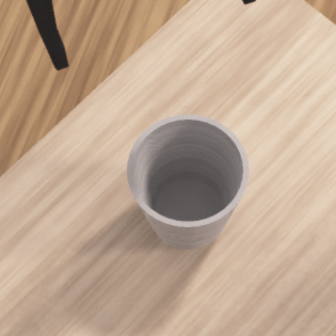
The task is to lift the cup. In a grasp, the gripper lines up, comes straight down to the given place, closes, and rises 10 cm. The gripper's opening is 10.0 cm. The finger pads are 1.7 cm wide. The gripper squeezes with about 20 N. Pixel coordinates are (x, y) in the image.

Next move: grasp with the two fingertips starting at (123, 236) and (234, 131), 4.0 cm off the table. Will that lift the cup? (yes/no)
yes
